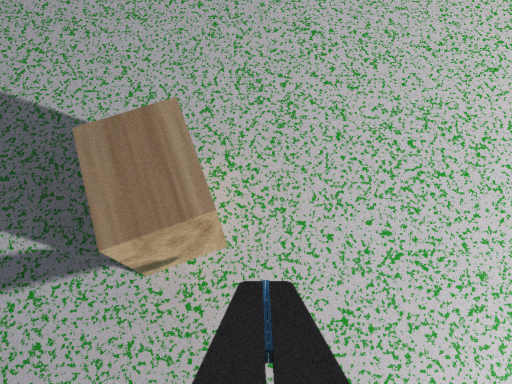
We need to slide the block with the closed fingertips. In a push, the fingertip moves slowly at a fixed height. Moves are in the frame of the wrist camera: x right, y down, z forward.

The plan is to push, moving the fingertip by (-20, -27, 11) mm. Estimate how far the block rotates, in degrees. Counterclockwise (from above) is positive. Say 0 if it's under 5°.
13

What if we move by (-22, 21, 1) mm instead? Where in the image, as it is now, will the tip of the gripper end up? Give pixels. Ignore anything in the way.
(189, 357)

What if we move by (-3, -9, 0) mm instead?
(256, 255)

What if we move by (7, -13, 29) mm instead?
(281, 230)

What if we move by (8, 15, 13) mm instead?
(288, 320)
